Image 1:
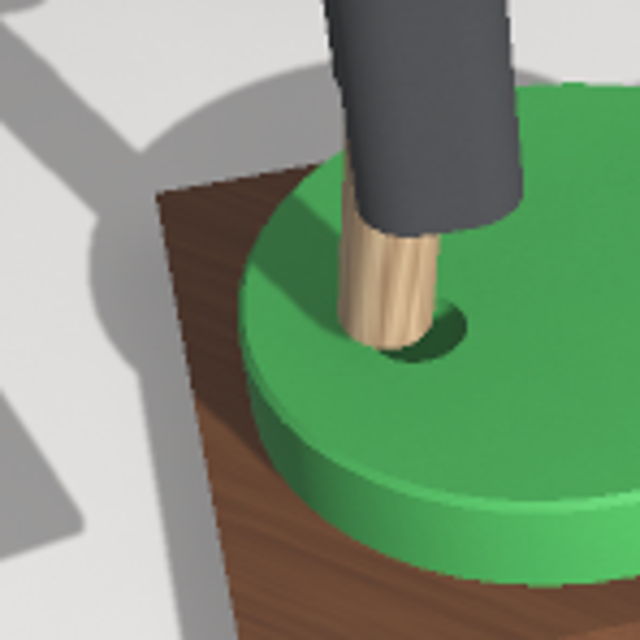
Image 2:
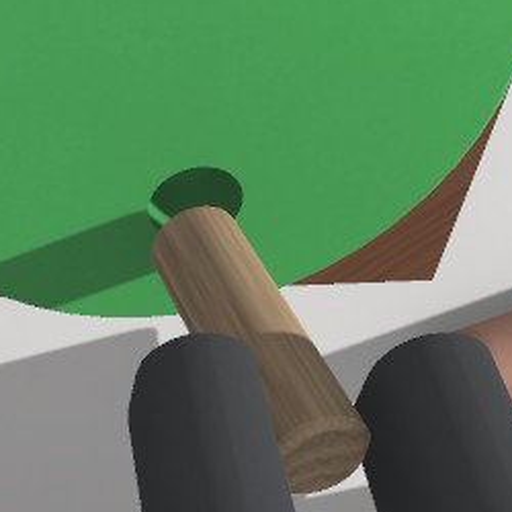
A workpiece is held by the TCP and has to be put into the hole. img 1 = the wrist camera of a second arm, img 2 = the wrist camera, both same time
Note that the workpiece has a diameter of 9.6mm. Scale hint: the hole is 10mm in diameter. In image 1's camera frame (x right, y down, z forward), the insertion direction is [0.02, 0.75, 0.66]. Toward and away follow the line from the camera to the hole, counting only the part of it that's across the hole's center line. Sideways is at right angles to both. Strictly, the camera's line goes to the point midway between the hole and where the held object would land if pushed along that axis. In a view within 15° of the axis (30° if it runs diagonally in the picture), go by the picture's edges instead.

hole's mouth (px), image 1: x=418, y=328
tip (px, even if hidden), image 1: x=385, y=317
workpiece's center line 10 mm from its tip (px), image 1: x=389, y=252
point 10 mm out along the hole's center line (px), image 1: x=409, y=254
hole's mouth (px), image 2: x=195, y=204
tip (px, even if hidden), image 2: x=191, y=239
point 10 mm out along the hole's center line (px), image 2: x=210, y=268
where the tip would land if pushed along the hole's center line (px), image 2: x=188, y=226
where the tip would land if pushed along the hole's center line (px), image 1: x=387, y=332
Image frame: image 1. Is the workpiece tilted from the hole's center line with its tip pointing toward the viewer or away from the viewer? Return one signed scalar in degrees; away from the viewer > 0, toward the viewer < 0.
9
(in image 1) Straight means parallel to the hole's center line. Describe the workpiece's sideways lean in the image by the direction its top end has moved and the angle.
Right, 7°
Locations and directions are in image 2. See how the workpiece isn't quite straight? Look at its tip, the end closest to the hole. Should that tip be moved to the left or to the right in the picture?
Right
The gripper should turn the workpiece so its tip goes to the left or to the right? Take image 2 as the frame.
So the tip goes to the right.
